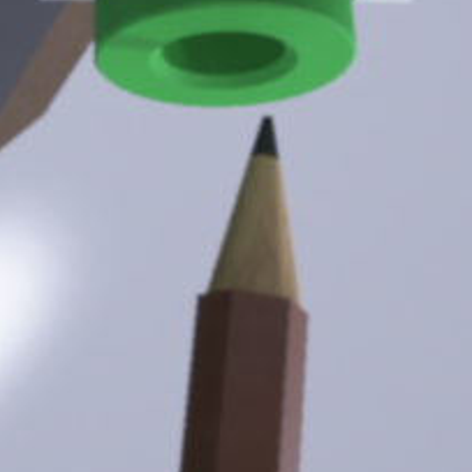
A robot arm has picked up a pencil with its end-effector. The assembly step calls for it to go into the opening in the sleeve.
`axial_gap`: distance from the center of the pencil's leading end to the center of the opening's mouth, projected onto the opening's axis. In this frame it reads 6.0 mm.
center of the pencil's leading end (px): [267, 117]
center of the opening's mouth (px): [223, 61]
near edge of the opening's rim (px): [220, 36]
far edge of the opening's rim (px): [225, 85]
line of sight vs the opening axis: 66.7 degrees
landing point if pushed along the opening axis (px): [264, 61]
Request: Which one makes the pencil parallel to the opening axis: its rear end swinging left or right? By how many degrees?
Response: right, 7.6 degrees
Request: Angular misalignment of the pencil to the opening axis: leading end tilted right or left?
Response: right
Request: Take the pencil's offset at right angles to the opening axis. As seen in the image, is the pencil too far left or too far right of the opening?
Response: Too far right
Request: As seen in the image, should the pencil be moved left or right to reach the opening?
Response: Left
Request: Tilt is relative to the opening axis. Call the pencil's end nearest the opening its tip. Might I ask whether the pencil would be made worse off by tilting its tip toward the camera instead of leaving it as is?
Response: No
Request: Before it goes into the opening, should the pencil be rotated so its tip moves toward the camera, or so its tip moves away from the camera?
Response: It should be rotated so its tip moves toward the camera.
